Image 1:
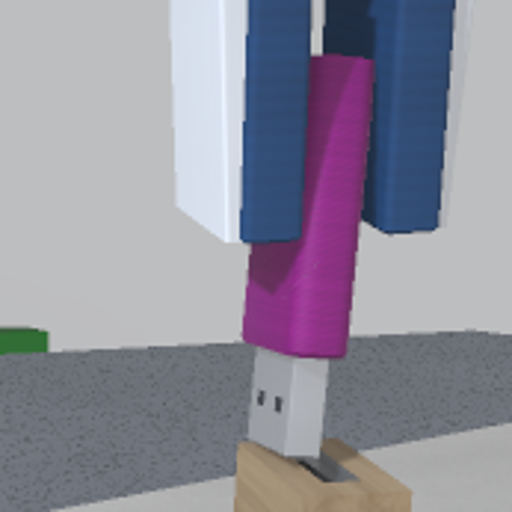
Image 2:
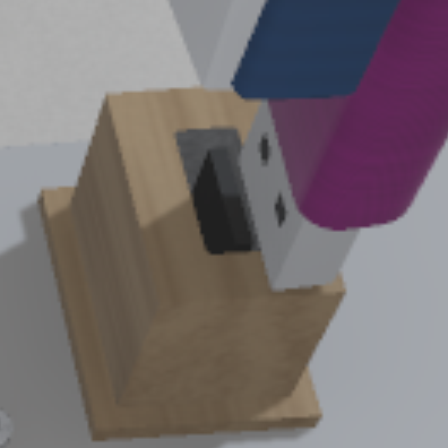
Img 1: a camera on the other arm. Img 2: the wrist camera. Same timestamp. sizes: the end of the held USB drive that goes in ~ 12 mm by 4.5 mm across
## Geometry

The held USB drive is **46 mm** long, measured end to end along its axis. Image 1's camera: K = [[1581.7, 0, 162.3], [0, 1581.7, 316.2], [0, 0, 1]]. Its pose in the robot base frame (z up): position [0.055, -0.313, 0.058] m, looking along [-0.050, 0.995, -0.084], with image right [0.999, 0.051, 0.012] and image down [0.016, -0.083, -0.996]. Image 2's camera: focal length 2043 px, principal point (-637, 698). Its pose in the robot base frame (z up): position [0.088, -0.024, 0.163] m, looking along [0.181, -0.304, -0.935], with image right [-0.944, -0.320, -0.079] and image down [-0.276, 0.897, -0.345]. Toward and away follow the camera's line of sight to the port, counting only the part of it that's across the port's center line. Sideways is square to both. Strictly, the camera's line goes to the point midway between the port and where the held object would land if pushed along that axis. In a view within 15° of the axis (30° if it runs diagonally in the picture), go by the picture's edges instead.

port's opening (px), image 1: (321, 465)
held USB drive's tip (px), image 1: (282, 448)
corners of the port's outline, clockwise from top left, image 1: (283, 451), (320, 449), (362, 480), (323, 482)
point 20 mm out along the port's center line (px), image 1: (334, 300)
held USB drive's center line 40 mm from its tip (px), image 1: (315, 115)
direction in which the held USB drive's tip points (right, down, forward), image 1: [-0.09, 0.99, 0.08]
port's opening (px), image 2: (222, 189)
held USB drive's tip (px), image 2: (284, 220)
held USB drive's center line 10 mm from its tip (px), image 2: (321, 139)
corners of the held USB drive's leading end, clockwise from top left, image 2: (236, 158), (298, 150), (334, 284), (270, 292)
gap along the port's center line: 0.9 mm
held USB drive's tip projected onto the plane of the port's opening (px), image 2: (280, 228)
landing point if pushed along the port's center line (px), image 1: (281, 456)

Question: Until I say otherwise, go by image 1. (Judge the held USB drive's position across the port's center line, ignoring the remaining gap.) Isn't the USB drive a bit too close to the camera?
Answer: No

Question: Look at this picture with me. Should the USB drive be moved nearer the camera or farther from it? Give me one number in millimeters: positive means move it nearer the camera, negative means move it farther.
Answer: +2.5 mm

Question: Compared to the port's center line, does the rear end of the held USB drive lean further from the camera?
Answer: yes

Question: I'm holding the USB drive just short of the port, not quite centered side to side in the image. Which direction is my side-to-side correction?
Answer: Rightward.

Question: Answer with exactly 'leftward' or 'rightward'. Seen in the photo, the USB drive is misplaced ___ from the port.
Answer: leftward

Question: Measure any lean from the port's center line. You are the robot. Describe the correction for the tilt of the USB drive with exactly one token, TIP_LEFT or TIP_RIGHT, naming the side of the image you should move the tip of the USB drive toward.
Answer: TIP_RIGHT
